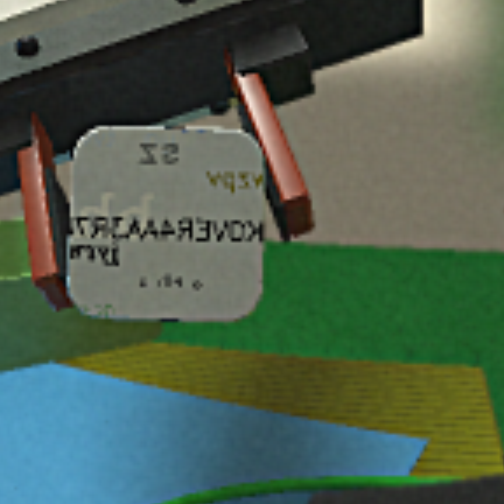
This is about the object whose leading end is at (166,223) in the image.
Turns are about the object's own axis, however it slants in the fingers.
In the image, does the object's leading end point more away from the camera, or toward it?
Toward
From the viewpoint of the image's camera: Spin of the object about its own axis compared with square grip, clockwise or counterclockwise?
Clockwise
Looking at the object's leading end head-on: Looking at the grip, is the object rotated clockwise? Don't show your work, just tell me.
Yes
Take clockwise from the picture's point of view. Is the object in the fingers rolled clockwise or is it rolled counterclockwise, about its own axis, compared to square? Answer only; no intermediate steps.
Clockwise
